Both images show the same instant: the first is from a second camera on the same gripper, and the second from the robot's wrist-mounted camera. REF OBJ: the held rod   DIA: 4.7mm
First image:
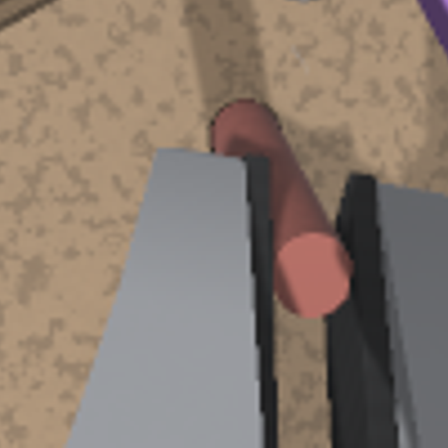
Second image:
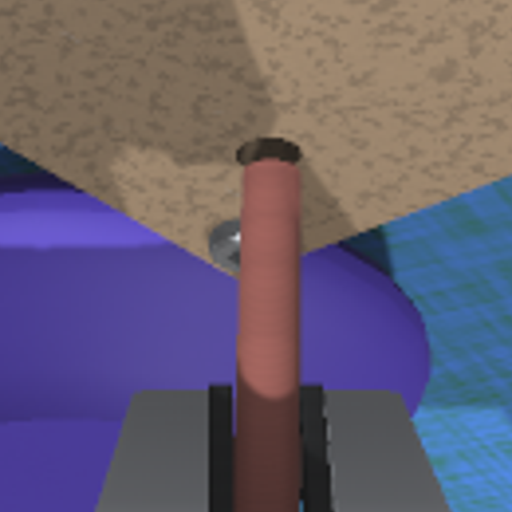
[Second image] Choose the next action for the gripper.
Swing the held rod's tail end 2 degrees right, pivoting on its tip. Move the held rod 0.0005 m toward the camera. Then push it straight in.
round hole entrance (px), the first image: (245, 136)
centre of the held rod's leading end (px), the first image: (245, 135)
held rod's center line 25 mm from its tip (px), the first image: (306, 262)
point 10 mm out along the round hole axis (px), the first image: (260, 180)
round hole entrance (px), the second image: (268, 154)
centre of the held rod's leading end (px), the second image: (272, 175)
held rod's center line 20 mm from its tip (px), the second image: (267, 428)
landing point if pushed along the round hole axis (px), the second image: (271, 158)
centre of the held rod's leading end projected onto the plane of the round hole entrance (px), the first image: (243, 128)
